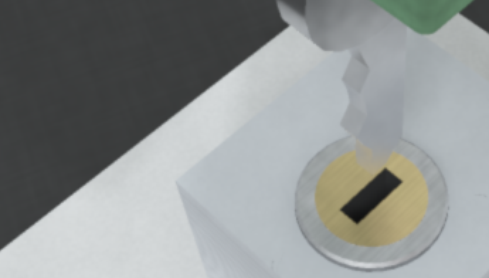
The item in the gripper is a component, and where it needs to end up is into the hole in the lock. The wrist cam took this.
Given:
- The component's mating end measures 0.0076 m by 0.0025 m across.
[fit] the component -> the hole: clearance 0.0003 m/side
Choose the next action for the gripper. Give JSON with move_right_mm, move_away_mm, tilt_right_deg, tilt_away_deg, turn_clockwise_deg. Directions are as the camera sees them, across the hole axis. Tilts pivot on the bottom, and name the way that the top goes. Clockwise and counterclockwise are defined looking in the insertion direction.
{"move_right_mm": 0.0, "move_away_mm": 0.0, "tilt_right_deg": 0, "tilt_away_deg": 0, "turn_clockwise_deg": 0}
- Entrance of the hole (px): (371, 195)
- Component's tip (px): (371, 162)
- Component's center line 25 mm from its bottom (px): (370, 18)
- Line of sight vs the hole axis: 29.9°
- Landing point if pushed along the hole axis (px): (371, 195)
